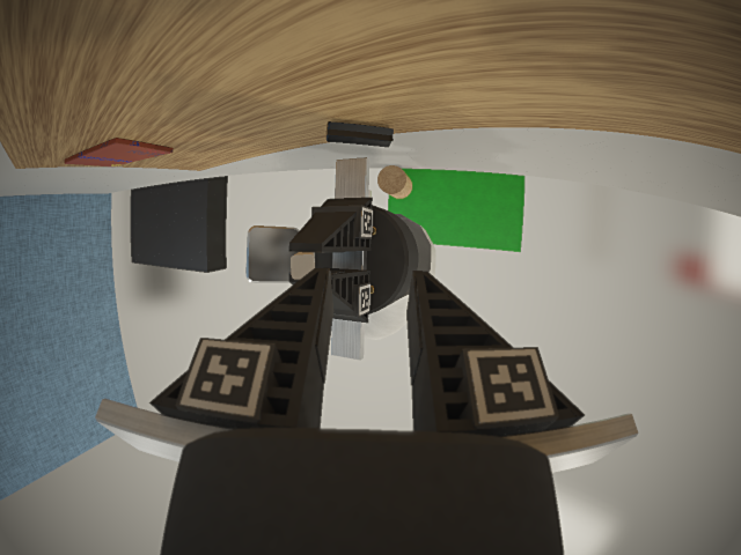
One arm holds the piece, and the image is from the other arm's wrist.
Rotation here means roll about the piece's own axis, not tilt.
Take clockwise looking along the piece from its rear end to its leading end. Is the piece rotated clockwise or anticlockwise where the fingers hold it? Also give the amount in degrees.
clockwise, 5°
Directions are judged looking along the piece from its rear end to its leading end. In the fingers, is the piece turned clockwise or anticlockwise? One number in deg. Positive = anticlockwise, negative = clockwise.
-5
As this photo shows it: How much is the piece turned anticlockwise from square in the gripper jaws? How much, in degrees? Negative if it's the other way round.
5
